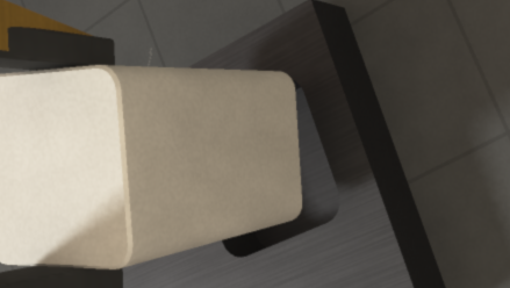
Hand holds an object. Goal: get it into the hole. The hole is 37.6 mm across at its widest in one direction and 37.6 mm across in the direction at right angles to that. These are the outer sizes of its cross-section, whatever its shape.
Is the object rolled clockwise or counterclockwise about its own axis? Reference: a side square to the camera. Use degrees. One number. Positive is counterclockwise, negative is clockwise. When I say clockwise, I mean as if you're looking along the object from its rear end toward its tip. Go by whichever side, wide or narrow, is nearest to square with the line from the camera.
-4

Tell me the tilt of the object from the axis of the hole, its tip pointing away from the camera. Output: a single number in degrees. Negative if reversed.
1

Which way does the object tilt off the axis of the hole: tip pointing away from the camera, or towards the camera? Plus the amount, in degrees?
Away, 1°

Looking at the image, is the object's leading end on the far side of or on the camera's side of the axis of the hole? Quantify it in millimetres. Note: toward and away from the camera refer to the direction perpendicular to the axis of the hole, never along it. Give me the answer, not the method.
Camera's side, 1.3 mm

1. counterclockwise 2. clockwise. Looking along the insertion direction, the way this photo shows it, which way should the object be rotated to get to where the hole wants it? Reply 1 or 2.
1

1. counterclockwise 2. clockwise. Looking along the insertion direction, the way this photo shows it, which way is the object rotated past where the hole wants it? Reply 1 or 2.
2
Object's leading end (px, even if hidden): [237, 148]
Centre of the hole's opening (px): [261, 169]
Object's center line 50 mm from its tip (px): [68, 167]
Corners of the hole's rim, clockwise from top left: [184, 128], [296, 70], [346, 214], [229, 263]
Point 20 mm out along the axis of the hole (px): [208, 173]

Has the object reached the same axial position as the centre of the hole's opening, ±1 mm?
No
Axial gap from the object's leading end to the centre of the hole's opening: 10.7 mm
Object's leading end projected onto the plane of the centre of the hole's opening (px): [264, 147]
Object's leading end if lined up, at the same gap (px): [234, 171]
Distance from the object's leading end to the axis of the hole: 5.7 mm
